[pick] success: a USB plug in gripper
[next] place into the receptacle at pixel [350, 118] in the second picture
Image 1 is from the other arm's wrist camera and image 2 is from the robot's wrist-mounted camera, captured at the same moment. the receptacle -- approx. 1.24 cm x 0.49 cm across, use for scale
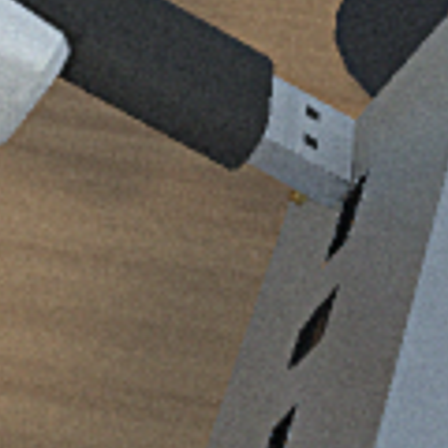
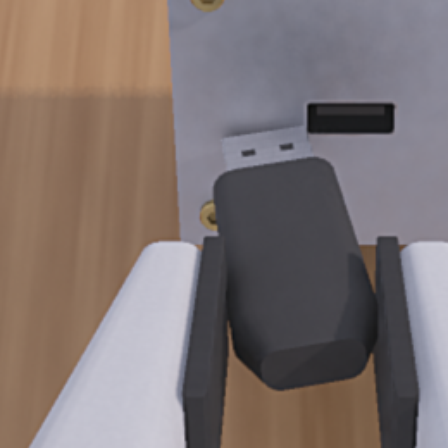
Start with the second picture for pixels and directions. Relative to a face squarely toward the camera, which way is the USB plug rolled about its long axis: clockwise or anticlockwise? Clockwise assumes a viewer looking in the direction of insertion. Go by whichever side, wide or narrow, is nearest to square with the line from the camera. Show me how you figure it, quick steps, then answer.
Across its tip, its midline runs from (223, 151) to (306, 138)
Square to the camera, that would run from (224, 154) to (306, 135)
So it's rolled about 4° clockwise
Answer: clockwise
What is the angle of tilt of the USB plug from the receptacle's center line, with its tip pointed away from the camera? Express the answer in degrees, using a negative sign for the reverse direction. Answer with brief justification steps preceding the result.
Tip at (265, 145)
30 mm back along its center line: (291, 262)
If it were straight, that would be at (258, 262)
The difference has a component of 1.4 px further from the camera
At about 7.05 px/mm, that's 1.4 / 7.05 = 0.2 mm
Its tail end leans asin(0.2 / 30) = 0° that way
Answer: 0
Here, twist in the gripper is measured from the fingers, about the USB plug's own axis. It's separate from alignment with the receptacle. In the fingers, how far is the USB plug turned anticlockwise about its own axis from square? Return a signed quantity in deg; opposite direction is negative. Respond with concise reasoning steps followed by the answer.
Across its tip, its midline runs from (223, 151) to (306, 138)
Square in the fingers, that would run from (223, 147) to (307, 142)
So it's rolled about 6° anticlockwise
Answer: 6
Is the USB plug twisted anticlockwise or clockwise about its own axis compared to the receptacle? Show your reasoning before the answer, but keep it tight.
Across its tip, its midline runs from (223, 151) to (306, 138)
Matched to the receptacle, that would run from (223, 147) to (307, 142)
So it's rolled about 6° anticlockwise
Answer: anticlockwise
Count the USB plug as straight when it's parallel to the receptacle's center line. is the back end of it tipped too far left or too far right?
right
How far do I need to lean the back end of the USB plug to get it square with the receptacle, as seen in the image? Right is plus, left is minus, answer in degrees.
-8°
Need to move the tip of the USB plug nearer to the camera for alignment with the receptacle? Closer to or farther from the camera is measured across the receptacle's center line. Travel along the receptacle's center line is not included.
yes
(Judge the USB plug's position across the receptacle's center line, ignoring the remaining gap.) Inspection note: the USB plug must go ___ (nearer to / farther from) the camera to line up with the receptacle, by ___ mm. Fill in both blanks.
Nearer to, 3.6 mm
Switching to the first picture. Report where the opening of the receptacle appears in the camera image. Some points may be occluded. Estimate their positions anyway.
(347, 216)
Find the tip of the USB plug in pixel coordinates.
(343, 164)
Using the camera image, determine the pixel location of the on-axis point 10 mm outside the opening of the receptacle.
(272, 166)
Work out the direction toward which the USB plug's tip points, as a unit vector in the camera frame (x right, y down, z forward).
[0.85, 0.50, 0.15]
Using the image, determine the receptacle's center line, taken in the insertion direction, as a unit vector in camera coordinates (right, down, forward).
[0.83, 0.56, 0.04]
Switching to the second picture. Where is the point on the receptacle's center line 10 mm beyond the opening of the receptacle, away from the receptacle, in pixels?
(353, 151)
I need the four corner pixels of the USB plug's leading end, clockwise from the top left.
(221, 137), (305, 124), (308, 152), (225, 165)
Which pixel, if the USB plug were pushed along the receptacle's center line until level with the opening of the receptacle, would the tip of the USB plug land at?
(265, 142)
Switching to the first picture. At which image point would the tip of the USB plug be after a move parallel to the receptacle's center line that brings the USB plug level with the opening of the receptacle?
(350, 168)
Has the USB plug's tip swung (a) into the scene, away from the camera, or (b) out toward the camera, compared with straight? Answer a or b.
a
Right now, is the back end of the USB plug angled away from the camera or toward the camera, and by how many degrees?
Toward the camera, 6 degrees
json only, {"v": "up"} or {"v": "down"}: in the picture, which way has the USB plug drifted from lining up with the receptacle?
{"v": "up"}
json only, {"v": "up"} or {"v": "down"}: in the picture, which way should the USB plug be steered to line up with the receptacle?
{"v": "down"}
